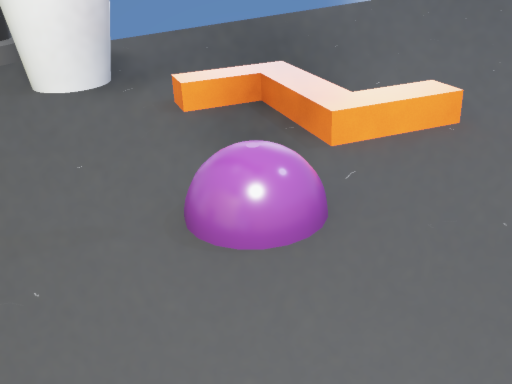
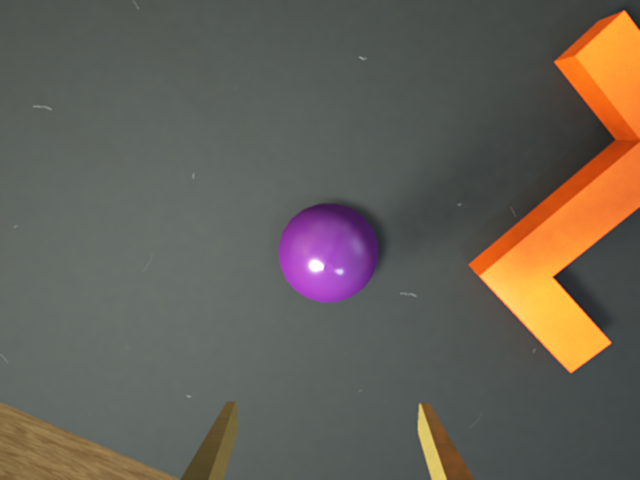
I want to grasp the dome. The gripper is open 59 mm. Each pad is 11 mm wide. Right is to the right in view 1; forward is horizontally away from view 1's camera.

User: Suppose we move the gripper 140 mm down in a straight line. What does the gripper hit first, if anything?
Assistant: The table
